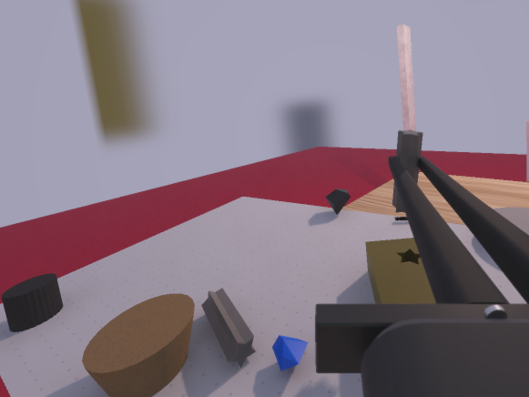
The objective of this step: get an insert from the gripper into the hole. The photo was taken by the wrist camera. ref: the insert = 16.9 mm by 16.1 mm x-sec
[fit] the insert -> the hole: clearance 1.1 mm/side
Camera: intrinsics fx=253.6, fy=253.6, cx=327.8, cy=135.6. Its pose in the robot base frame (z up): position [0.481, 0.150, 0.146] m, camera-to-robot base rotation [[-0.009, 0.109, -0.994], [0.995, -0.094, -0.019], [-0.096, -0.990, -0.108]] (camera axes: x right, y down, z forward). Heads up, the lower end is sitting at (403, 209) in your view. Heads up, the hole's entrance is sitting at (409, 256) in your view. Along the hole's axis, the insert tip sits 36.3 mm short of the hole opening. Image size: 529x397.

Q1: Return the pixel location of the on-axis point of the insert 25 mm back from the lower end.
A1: (406, 179)

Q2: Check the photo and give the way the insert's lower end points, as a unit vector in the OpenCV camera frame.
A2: [0.00, 0.96, 0.28]

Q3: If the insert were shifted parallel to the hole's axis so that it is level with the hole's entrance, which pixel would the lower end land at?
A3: (406, 253)

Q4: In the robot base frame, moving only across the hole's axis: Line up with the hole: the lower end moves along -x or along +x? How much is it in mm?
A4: 4.6 mm +x

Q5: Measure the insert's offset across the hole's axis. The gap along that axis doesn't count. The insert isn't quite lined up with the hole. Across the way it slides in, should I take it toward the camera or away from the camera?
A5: toward

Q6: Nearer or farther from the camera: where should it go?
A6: nearer

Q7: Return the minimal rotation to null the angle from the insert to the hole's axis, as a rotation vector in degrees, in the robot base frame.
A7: [6, -10, 0]

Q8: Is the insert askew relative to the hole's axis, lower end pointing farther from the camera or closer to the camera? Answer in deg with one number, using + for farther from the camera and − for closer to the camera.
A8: 8.5

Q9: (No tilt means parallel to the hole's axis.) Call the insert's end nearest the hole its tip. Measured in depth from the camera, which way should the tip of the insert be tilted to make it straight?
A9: Toward the camera

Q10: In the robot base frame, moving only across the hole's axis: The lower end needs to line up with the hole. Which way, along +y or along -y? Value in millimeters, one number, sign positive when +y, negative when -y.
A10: 1.4

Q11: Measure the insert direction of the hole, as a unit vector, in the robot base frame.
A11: [0.00, 0.00, -1.00]

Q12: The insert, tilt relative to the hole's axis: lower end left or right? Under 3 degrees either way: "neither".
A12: left

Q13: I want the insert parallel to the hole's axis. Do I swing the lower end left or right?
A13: right

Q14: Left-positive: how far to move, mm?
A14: -2.6 mm

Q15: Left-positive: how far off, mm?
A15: 2.6 mm
